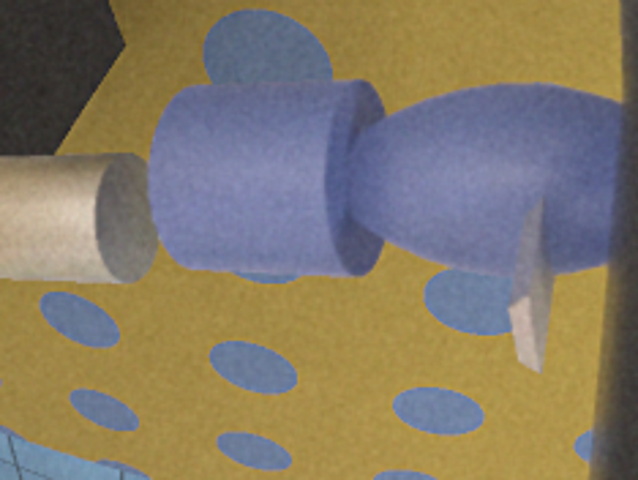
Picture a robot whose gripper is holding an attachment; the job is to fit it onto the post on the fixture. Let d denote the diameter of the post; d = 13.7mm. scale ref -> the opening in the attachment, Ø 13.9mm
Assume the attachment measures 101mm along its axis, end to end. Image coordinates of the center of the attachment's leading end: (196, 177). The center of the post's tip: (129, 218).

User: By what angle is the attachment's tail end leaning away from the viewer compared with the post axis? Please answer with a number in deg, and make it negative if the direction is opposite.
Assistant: -2.8
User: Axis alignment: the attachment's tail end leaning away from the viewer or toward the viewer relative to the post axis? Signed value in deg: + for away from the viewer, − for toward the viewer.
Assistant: -2.8
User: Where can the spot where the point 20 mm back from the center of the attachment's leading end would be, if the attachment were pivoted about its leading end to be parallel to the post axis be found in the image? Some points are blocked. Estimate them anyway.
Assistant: (379, 175)
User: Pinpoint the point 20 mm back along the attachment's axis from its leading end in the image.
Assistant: (376, 178)
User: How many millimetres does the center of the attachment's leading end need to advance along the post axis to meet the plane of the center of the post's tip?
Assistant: 7.9 mm
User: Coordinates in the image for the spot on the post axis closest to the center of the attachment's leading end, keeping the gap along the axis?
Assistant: (193, 218)
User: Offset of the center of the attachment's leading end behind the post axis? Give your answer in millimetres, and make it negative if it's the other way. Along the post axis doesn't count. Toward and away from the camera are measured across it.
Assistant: 0.7
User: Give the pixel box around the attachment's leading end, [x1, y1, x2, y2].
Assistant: [146, 85, 238, 269]
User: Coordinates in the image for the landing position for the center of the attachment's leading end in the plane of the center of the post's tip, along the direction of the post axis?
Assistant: (133, 178)
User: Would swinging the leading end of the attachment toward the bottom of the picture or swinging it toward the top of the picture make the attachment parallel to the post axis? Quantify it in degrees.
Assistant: down, 1.0°
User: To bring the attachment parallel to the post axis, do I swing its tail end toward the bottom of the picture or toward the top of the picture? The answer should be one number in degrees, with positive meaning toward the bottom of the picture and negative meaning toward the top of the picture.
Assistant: -1.0
